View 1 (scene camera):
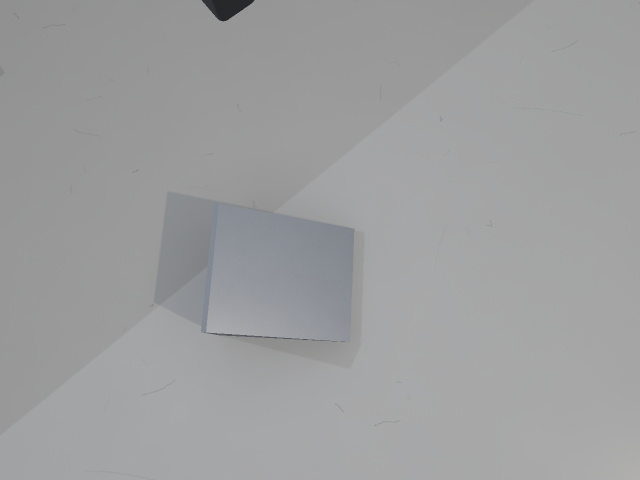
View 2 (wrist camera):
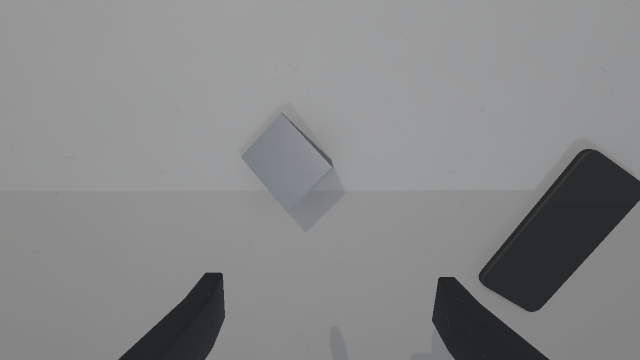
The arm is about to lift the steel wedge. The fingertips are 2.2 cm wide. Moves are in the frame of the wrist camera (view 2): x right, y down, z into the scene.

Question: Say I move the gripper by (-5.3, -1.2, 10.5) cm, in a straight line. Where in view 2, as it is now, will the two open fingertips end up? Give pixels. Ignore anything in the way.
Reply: (196, 227) and (313, 230)

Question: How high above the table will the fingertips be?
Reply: 5.1 cm

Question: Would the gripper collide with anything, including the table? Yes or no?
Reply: No

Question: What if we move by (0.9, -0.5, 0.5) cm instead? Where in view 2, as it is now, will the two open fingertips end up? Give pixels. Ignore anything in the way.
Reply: (248, 279) and (450, 283)

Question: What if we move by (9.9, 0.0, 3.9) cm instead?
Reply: (431, 269) and (590, 272)
